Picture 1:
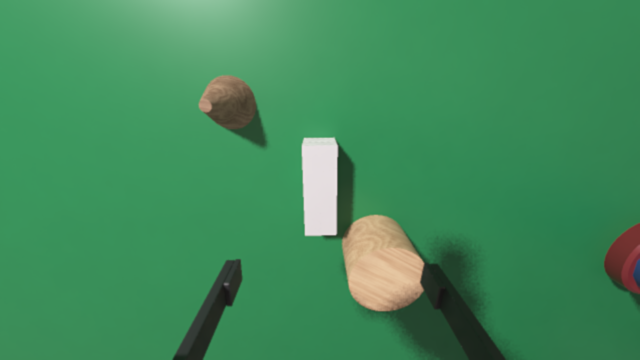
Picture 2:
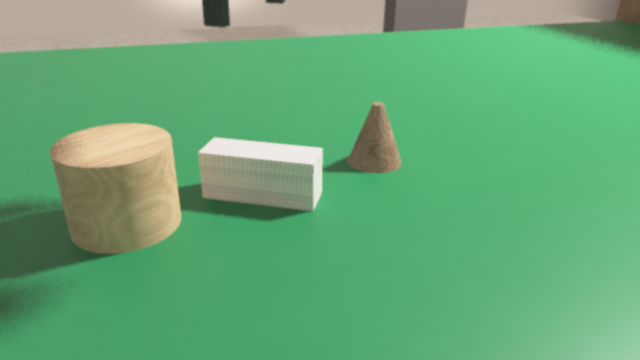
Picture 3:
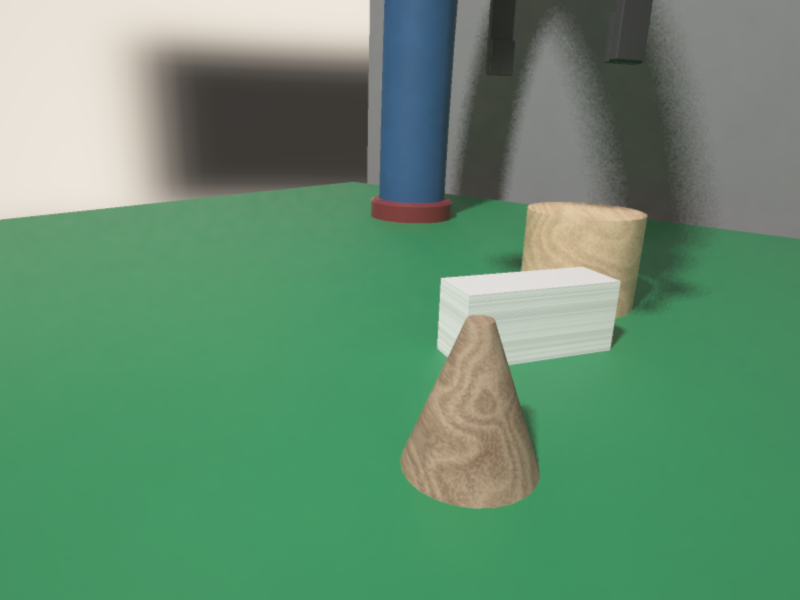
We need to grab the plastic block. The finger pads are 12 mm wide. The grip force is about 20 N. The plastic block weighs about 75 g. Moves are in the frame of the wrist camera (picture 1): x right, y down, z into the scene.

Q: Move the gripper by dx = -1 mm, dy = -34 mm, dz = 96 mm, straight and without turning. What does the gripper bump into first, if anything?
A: Nothing
